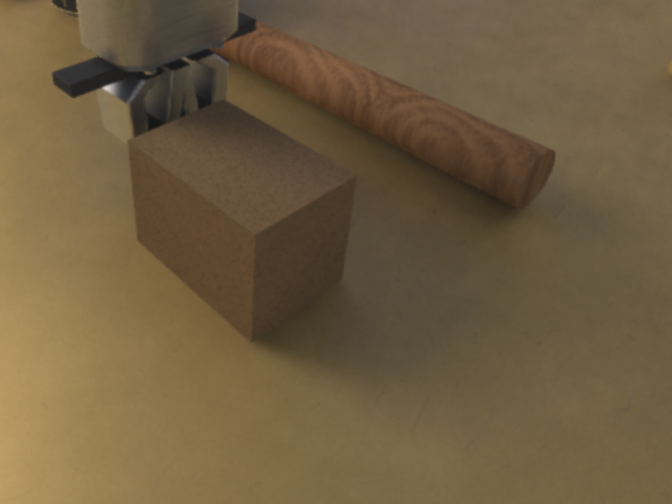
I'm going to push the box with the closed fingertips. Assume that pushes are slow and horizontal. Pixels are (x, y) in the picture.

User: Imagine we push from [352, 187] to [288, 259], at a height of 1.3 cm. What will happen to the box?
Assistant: It slides, and turns clockwise by about 40° (seen from above).
